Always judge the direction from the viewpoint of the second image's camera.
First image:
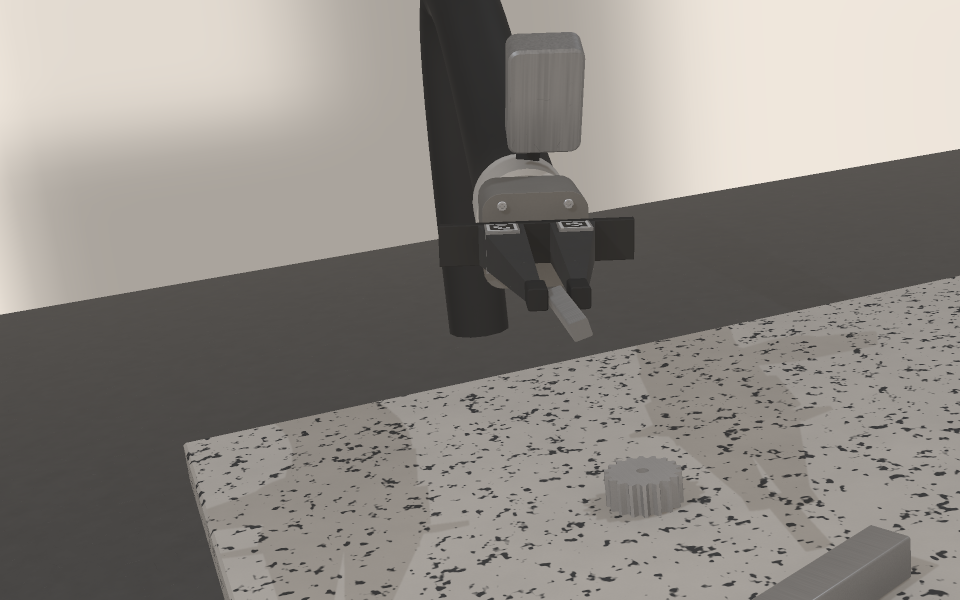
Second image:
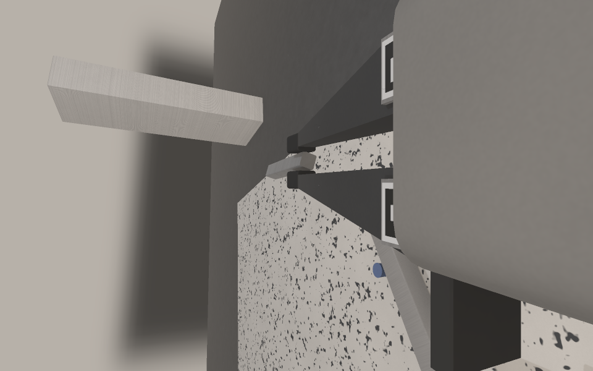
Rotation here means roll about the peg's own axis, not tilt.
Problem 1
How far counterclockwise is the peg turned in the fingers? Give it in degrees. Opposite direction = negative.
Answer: -18.2
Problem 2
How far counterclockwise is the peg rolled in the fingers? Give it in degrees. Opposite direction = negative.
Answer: -18.2
